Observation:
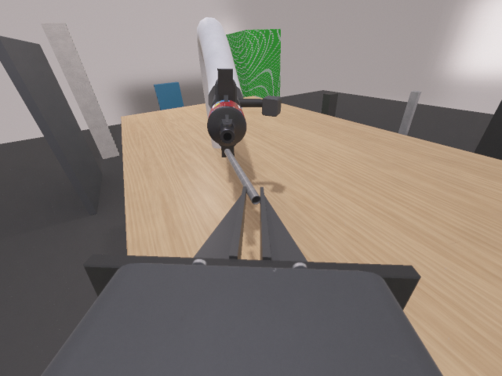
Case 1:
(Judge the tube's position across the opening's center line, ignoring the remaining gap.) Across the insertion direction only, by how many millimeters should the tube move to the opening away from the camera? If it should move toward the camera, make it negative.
-12.7 mm
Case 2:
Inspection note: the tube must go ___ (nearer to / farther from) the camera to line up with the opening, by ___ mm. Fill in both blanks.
Nearer to, 12.7 mm
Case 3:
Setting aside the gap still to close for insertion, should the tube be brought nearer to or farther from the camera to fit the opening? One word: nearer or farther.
nearer
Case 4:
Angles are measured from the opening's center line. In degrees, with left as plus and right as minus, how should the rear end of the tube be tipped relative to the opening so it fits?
+9°
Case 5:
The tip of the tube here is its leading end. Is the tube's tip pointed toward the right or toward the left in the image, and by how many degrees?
Toward the left, 9°
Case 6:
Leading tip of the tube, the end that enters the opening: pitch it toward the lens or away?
Toward the lens
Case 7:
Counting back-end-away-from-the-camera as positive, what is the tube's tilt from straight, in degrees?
-5 degrees
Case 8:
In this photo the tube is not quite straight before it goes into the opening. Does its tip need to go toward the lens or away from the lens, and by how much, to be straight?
Toward the lens, 5°
